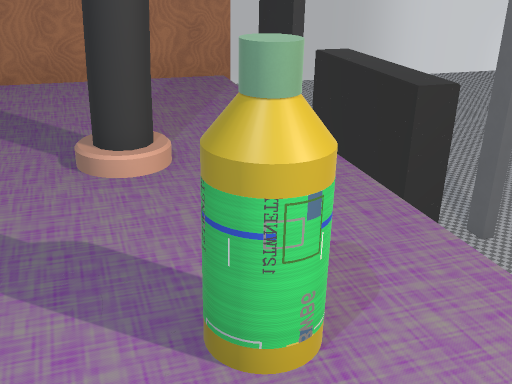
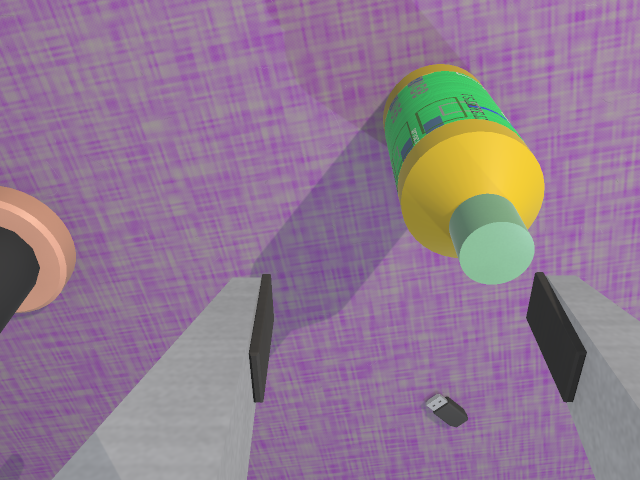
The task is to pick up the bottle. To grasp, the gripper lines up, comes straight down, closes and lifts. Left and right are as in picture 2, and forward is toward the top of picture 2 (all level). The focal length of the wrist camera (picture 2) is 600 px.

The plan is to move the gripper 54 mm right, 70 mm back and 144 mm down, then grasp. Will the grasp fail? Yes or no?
No
